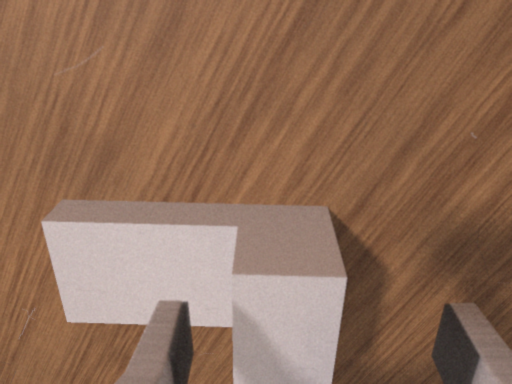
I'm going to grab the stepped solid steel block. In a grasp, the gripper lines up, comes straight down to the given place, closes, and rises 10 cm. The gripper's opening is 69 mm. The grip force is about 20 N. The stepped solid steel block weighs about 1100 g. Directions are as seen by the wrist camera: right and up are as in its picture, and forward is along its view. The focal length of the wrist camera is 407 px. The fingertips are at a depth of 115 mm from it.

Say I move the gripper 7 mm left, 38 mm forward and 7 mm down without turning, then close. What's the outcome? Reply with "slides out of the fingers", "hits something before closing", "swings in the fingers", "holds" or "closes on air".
holds

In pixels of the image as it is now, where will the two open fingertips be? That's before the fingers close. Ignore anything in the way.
[188, 314] and [373, 315]

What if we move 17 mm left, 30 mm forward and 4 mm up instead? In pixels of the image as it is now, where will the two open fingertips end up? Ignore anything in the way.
[156, 289] and [350, 291]

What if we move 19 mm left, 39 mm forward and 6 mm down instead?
[158, 307] and [341, 309]

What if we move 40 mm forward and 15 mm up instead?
[207, 253] and [390, 254]
